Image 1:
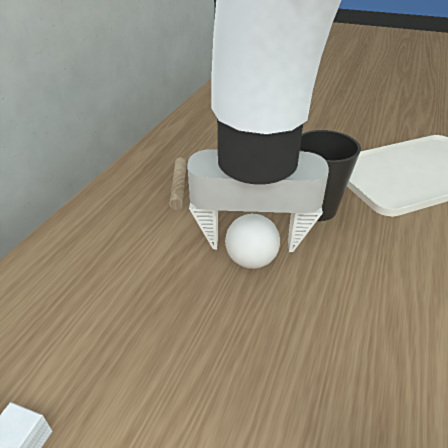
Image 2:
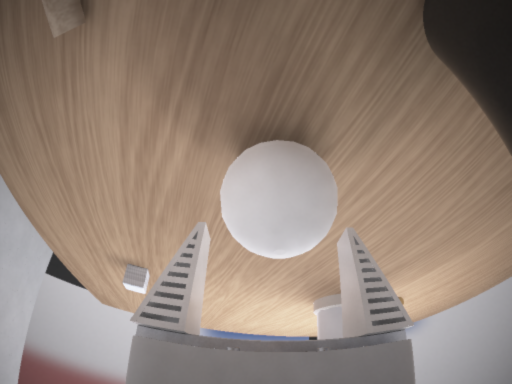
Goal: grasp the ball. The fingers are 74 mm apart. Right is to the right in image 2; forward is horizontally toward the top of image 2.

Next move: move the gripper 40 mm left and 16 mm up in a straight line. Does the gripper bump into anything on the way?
Yes
